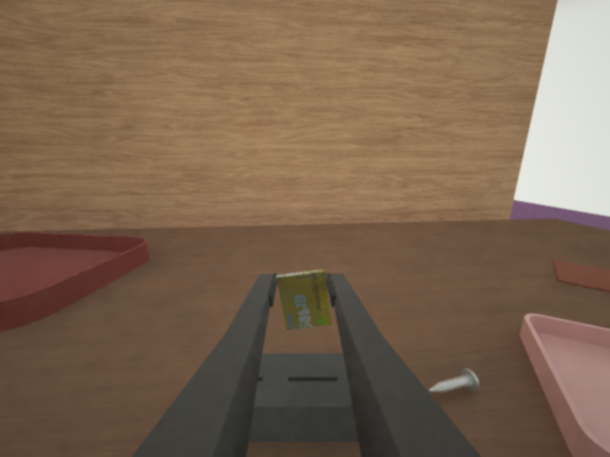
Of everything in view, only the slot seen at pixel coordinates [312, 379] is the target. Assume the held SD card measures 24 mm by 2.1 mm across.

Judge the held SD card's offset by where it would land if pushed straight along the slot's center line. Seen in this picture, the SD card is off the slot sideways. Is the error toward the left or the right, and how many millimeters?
Toward the left, 2 mm
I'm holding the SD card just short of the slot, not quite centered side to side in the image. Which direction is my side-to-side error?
Leftward.
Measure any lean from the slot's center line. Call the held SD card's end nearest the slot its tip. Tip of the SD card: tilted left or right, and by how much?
Right by 8°
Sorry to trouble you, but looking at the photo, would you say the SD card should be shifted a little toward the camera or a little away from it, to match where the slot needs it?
toward
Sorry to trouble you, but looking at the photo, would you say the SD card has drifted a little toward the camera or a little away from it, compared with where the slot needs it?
away
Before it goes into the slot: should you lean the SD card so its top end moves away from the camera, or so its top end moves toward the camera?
away
